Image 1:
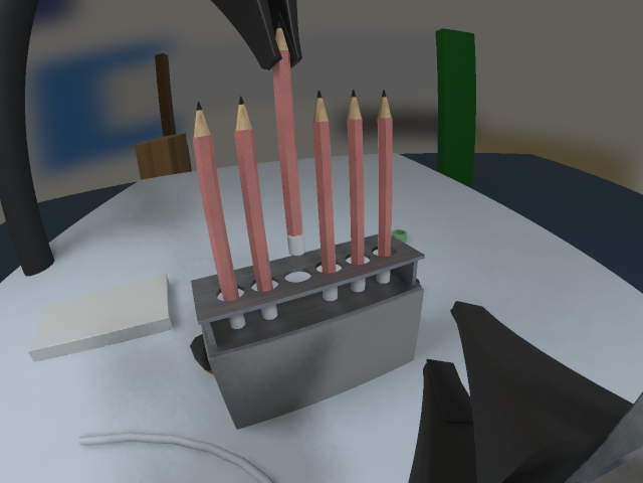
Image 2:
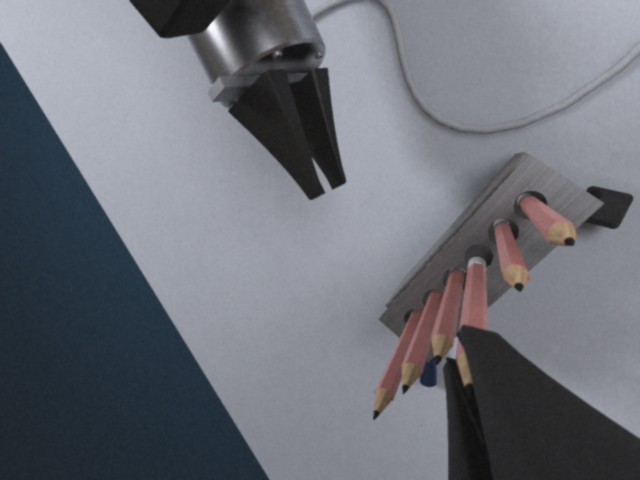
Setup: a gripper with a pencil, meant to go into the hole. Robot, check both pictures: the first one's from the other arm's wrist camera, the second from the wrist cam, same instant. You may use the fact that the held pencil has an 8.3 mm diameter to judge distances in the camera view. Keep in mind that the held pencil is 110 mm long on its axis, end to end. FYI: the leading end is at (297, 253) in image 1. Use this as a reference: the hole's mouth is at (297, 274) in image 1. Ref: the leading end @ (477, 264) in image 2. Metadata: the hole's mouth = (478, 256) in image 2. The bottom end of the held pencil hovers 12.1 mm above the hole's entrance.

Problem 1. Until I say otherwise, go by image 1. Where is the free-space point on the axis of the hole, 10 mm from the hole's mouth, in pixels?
(295, 257)

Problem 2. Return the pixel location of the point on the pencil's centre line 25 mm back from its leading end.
(292, 205)

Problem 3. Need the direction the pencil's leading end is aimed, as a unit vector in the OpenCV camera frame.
[0.06, 0.91, 0.41]

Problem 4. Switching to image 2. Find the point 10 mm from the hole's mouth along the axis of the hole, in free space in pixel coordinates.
(478, 261)

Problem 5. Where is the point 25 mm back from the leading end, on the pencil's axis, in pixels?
(476, 279)

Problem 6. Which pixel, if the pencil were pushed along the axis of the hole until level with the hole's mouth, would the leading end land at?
(477, 258)

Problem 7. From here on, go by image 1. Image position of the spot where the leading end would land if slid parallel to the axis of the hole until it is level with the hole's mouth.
(299, 274)

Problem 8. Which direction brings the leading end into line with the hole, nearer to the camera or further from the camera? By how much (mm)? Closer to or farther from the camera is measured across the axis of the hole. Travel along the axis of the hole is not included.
nearer, 0.3 mm
